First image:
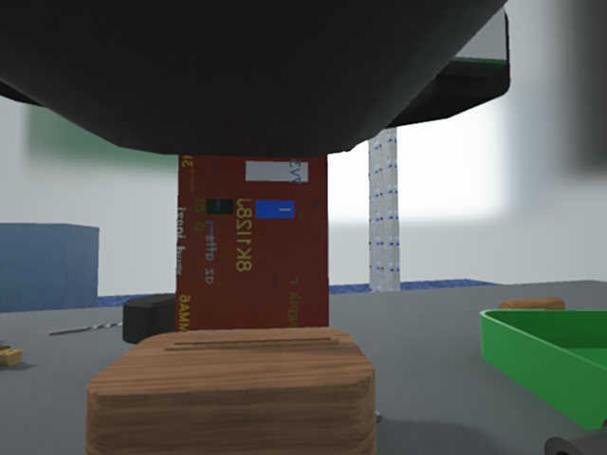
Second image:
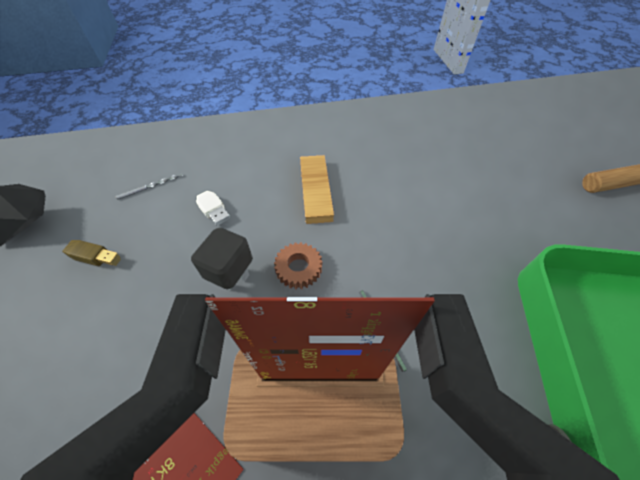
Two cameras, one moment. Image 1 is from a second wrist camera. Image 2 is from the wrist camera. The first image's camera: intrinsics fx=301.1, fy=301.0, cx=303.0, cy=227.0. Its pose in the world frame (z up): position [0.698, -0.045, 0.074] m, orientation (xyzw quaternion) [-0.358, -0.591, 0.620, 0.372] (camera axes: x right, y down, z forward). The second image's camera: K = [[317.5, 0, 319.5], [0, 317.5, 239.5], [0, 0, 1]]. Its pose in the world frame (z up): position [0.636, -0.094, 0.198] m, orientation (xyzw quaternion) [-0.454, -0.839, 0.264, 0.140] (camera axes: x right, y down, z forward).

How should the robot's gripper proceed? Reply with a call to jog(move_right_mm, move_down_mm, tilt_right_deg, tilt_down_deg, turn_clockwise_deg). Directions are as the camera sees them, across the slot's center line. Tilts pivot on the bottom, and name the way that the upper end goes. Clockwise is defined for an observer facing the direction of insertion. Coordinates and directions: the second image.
jog(0.2, -0.3, 0, 0, 0)
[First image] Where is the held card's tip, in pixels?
(253, 328)
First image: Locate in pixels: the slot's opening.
(254, 341)
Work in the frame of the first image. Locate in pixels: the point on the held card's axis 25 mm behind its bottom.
(254, 258)
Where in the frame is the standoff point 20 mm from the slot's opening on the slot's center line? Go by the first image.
(254, 284)
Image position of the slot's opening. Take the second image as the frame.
(320, 379)
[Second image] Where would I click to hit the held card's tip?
(319, 377)
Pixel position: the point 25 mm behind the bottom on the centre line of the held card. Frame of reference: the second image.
(319, 363)
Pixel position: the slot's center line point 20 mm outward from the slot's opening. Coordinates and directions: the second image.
(320, 368)
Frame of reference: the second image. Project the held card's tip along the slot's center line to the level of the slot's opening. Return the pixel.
(320, 379)
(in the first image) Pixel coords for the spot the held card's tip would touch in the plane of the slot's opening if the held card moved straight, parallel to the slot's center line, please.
(253, 341)
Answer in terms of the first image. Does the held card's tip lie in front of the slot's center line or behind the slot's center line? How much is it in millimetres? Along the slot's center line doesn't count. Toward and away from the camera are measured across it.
0.3 mm in front
